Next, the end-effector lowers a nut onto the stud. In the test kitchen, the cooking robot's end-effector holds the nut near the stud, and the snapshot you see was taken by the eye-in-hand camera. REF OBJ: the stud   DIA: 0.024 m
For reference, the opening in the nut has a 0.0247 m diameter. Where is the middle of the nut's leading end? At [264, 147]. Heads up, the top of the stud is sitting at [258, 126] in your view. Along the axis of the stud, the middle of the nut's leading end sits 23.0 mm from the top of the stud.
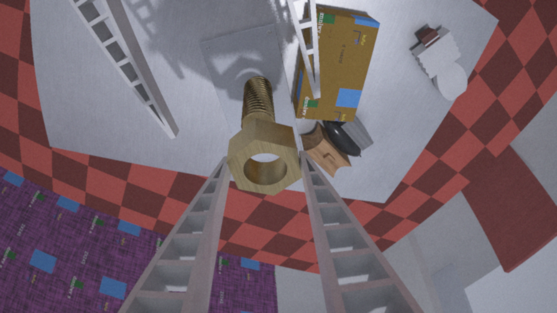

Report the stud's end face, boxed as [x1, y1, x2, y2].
[242, 113, 274, 139]
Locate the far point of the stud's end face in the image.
[258, 139]
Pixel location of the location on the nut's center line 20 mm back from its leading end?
[265, 169]
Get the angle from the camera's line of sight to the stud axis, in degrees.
35°
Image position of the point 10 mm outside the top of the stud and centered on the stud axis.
[258, 135]
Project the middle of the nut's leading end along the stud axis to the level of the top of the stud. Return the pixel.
[263, 125]
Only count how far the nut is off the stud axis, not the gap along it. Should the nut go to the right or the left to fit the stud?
It should go to the left.
